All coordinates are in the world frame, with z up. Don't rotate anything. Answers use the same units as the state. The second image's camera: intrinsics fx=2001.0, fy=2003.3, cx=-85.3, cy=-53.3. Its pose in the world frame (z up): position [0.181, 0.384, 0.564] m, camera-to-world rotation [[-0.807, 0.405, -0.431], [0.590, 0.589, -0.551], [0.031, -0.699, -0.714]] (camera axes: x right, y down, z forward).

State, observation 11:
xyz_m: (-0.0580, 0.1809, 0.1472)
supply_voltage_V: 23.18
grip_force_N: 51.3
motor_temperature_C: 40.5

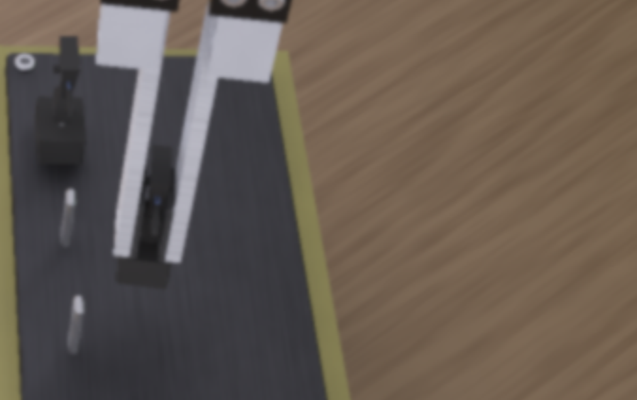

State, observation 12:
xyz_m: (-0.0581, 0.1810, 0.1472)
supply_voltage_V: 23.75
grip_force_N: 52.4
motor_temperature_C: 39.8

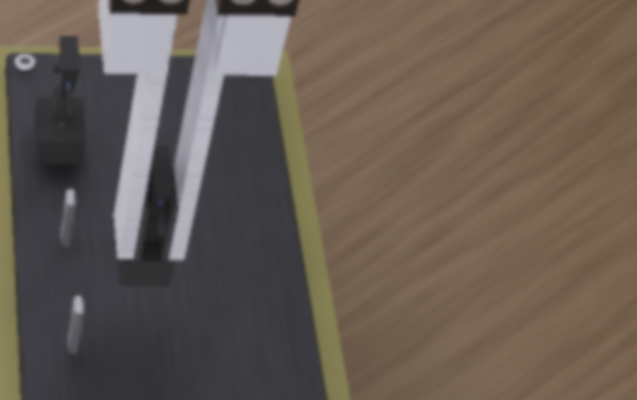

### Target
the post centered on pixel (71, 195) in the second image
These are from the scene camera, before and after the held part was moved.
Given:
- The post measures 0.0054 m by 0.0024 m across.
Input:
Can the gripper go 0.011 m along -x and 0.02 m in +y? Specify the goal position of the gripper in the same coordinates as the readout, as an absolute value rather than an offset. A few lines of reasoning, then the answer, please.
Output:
Now at (-0.0581, 0.1810, 0.1472)
Move by (-0.0110, 0.0200, 0.0000)
x: -0.0581 - 0.0110 = -0.0691
y: 0.1810 + 0.0200 = 0.2010
z: 0.1472 + 0.0000 = 0.1472
Final answer: (-0.0691, 0.2010, 0.1472)
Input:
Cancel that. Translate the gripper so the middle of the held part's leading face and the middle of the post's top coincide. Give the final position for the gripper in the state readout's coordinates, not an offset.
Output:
(-0.0587, 0.1515, 0.1431)
